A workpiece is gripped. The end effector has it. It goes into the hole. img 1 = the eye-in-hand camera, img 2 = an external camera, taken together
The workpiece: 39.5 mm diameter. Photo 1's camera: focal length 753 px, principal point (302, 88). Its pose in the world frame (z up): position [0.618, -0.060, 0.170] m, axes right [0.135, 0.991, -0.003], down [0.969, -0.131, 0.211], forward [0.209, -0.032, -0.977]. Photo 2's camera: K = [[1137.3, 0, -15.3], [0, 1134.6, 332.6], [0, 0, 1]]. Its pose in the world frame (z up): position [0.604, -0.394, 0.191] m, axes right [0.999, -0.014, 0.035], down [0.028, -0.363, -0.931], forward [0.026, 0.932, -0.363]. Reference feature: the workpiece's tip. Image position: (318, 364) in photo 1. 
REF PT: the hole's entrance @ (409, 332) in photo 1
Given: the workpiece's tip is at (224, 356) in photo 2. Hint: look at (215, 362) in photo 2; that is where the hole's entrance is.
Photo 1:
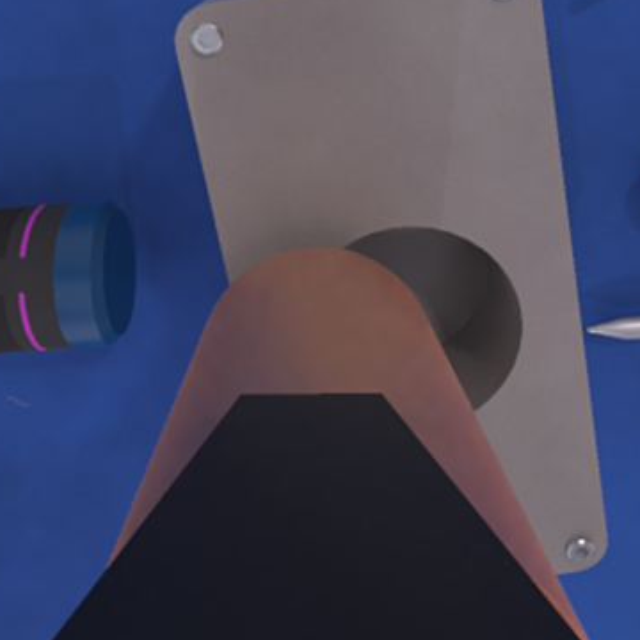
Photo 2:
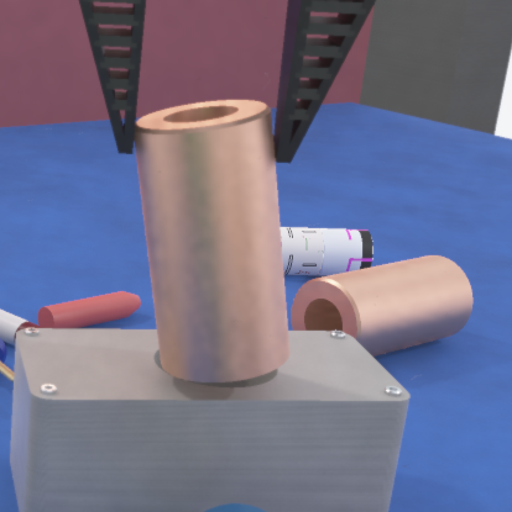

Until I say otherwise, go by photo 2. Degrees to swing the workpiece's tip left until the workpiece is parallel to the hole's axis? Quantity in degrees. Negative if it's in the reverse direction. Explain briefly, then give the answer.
Tip at (224, 356)
50 mm back along its center line: (209, 202)
If it were straight, that would be at (243, 201)
The difference has a component of 33.6 px left
At about 3.44 px/mm, that's 33.6 / 3.44 = 9.8 mm
Its back end leans asin(9.8 / 50) = 11° that way, so its tip points right
=> 11

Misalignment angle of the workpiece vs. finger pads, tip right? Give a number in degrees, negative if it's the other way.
11

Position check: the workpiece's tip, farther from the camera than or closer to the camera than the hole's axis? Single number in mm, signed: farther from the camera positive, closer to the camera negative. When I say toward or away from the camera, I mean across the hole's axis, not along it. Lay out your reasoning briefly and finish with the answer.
Photo 2: tip at (224, 356), hole at (215, 362)
Photo 1: tip at (318, 364), hole at (409, 332)
Let g be the gap along the axis, d the offset away from photo 2's camera, and s the offset to the right in photo 2
s ≈ 2.6 mm
In photo 2 it looks 2.2 mm out along the axis: 0.93 g + 0.37 d = 2.2
In photo 1 it looks -16.0 mm across the axis (right is positive): 0.93 d - 0.36 s = -16.0
Solving: g = 8.8 mm, d = -16.2 mm
=> -16.2

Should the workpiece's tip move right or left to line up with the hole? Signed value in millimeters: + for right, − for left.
-2.6
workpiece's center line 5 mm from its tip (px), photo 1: (318, 376)
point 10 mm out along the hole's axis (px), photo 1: (417, 364)
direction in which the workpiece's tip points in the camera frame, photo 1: [0.01, -0.01, 1.00]
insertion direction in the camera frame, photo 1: [0.00, -0.21, 0.98]
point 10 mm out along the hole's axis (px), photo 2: (218, 334)
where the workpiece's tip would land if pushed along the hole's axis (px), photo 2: (221, 382)
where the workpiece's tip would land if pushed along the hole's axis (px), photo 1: (317, 336)
